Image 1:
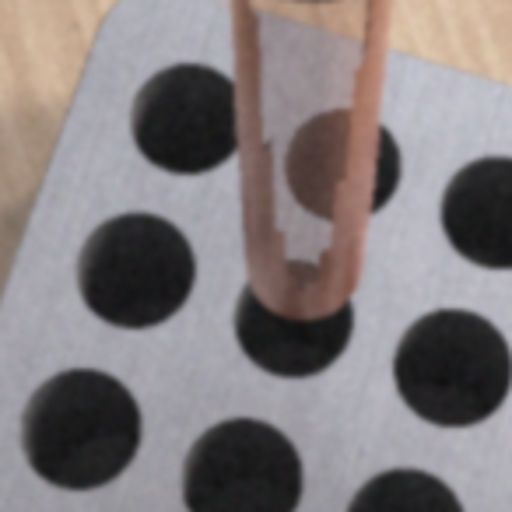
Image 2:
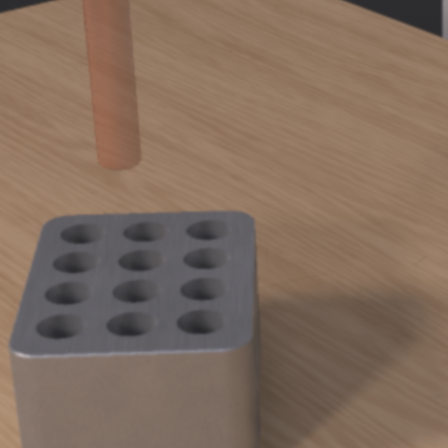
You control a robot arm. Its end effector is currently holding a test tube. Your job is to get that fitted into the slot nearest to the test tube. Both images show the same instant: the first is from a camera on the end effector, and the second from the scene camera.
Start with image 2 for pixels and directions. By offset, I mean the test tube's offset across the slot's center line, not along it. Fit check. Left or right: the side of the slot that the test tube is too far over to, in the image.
Left
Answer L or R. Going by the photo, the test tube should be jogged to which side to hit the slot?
R
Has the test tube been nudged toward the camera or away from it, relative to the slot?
Away from it
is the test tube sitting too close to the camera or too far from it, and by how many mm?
too far from the camera, 3 mm
